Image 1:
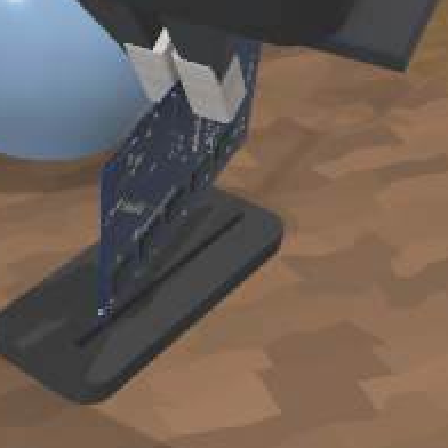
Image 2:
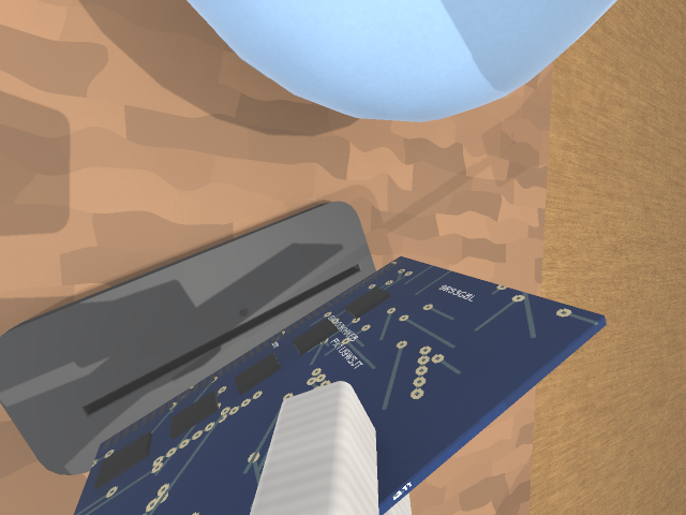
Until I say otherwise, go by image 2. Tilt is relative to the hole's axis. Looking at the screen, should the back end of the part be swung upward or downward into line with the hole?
upward
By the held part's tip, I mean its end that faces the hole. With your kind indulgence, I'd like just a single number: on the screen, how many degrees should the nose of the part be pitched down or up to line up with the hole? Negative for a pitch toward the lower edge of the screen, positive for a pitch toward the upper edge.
-6°
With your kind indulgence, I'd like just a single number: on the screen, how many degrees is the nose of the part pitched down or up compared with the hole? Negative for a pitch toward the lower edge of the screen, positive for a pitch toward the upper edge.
+6°
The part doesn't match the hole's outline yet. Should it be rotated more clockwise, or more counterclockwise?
It should be rotated more clockwise.
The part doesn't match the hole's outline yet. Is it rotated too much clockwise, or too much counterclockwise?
It's rotated too much counterclockwise.
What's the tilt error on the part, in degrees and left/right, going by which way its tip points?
9° right
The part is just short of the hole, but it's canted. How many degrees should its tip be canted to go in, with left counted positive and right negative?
+9°
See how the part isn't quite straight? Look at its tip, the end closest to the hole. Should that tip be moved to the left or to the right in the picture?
Left
